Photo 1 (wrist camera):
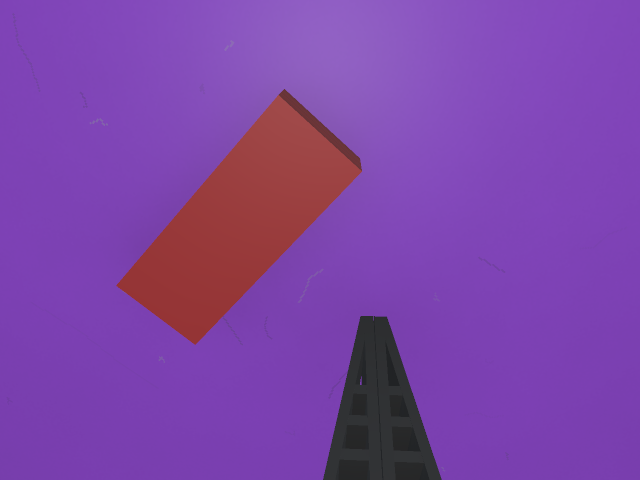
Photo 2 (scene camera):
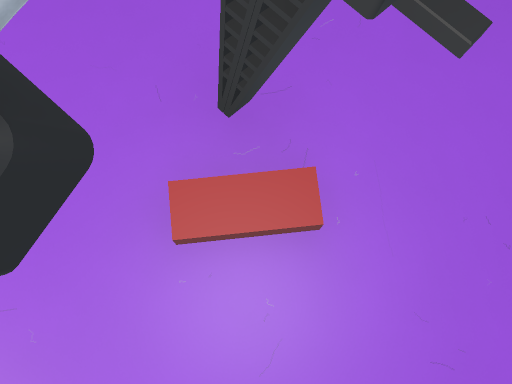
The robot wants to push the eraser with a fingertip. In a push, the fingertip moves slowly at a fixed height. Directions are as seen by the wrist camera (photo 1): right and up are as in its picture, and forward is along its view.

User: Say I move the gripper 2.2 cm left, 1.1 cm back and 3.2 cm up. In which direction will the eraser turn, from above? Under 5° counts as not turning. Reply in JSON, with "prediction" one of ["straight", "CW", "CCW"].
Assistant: {"prediction": "CCW"}

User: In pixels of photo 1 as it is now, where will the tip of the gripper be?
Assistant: (276, 201)

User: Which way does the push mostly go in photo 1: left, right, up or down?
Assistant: up
